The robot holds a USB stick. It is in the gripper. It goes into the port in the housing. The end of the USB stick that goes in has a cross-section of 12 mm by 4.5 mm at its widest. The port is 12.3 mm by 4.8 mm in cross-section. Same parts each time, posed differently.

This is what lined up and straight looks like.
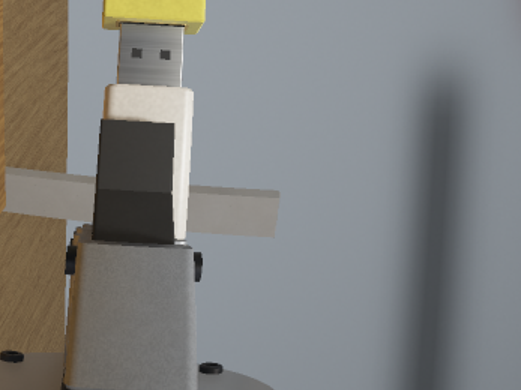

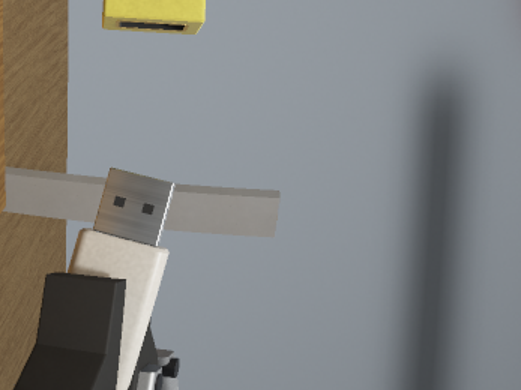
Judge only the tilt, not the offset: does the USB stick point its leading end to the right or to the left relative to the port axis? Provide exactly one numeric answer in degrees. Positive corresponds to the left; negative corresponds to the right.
-11.2
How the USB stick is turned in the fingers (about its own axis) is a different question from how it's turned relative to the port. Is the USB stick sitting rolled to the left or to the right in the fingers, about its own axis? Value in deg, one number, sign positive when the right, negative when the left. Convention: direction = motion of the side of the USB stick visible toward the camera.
9.4
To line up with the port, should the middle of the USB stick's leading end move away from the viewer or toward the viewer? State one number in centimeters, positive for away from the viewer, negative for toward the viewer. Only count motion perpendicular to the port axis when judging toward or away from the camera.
0.01
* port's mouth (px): x=151, y=26
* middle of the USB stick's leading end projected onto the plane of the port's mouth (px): x=151, y=25
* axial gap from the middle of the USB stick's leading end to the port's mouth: 2.83 cm

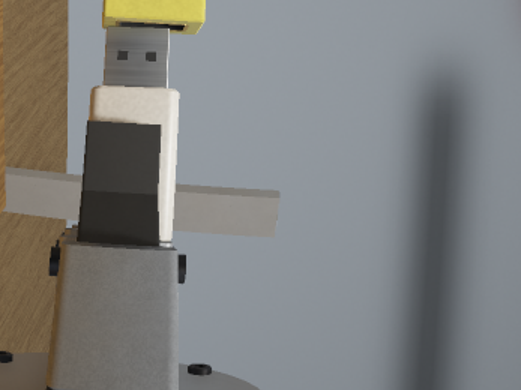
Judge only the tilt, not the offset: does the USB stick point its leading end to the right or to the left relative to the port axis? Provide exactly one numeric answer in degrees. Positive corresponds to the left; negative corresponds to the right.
0.4
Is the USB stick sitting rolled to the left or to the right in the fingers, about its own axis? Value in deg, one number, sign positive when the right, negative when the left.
-4.9
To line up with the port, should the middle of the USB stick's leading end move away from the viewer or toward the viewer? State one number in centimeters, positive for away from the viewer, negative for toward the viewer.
-0.09
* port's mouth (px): x=151, y=26
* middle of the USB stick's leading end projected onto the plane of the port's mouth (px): x=138, y=26
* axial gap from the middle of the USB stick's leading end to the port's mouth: 0.05 cm

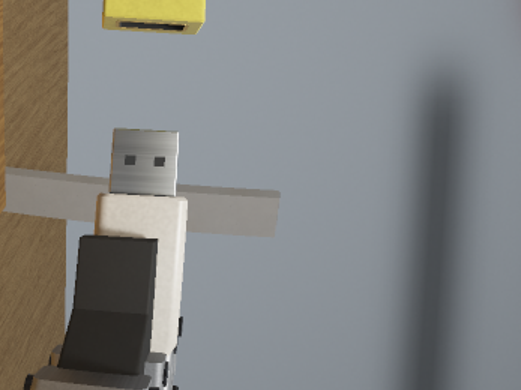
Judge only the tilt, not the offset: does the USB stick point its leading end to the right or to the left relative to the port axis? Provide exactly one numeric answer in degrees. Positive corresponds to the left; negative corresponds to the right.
0.0
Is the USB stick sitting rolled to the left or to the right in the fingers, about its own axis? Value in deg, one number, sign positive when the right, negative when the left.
10.4
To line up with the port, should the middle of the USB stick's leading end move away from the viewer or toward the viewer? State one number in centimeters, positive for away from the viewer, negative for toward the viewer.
0.01
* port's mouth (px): x=151, y=26
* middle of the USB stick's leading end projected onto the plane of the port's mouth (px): x=151, y=25
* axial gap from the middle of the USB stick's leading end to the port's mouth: 1.99 cm
